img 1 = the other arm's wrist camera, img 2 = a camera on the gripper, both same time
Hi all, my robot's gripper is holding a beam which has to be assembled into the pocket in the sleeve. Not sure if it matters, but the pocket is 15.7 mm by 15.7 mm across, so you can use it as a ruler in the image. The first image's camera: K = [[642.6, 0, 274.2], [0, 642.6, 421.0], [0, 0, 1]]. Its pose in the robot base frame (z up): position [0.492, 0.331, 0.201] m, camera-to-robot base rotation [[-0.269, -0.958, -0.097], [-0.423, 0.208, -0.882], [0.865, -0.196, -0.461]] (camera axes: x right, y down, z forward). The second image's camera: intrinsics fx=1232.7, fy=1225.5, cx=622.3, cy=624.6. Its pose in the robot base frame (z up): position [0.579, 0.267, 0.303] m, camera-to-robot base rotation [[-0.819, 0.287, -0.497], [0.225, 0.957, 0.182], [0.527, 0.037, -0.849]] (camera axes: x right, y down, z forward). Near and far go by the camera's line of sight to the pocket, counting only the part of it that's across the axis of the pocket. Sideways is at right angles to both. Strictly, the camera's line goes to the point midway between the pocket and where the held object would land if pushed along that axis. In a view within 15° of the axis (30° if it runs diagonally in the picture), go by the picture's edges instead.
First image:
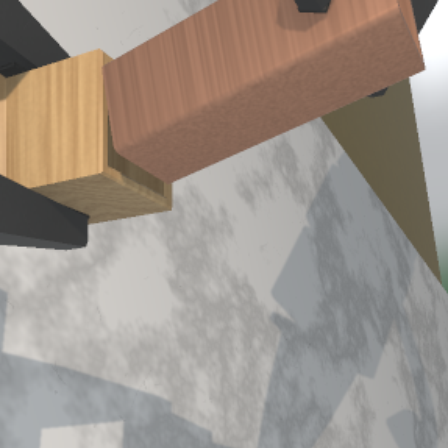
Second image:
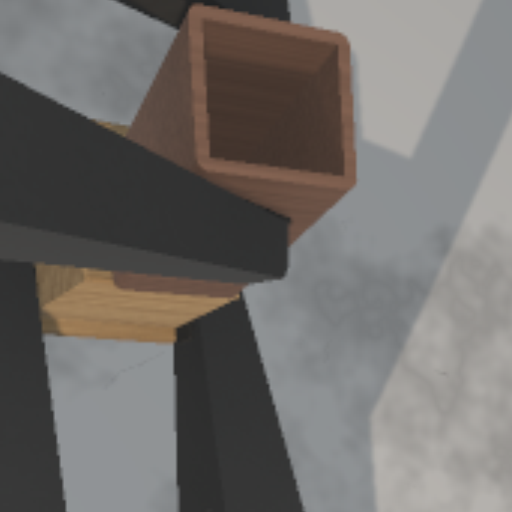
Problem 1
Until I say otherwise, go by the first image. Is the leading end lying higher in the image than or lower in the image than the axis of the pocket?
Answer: higher

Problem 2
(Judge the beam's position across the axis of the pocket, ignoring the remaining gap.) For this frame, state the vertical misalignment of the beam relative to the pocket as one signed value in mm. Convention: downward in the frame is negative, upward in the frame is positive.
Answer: +1.2 mm

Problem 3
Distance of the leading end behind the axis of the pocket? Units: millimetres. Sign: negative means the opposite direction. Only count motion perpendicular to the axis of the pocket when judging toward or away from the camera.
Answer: -3.5

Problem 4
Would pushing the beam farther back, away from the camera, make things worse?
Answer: No

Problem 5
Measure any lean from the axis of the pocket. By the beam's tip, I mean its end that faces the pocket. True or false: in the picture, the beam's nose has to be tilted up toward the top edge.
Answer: True

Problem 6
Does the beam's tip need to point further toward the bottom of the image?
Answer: No

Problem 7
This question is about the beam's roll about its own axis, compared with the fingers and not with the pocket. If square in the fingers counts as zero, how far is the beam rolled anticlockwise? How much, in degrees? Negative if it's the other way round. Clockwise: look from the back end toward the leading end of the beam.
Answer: 4
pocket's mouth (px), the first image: [140, 135]
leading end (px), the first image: [137, 127]
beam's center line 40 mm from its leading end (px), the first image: [363, 14]
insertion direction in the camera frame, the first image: [-0.90, 0.00, 0.43]
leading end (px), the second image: [173, 234]
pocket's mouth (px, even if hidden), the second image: [159, 209]
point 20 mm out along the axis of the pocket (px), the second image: [230, 162]
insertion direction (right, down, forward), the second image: [-0.68, 0.02, 0.73]
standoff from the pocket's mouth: 2.2 mm
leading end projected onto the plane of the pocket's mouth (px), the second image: [166, 238]
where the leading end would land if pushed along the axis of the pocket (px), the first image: [127, 130]
